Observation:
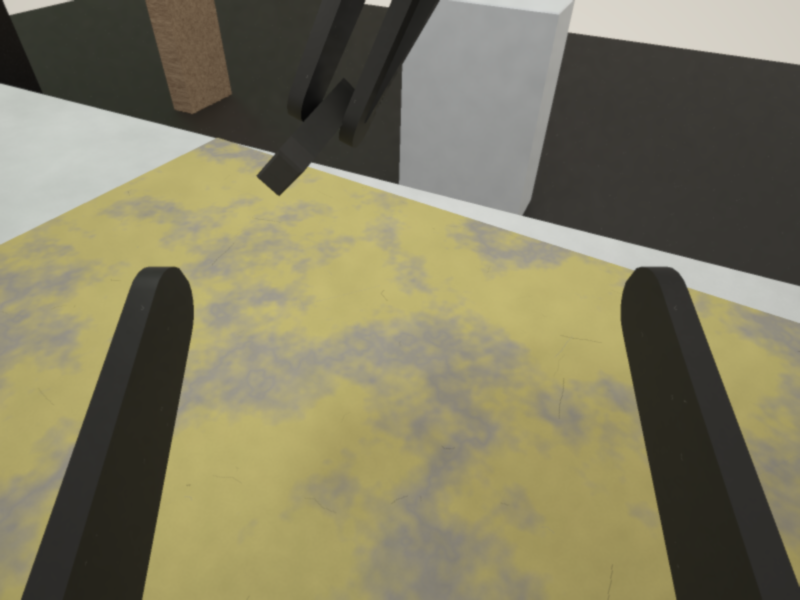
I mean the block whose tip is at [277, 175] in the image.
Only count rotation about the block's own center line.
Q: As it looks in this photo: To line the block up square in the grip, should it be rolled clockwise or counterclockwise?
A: counterclockwise
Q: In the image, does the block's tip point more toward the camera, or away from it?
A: toward
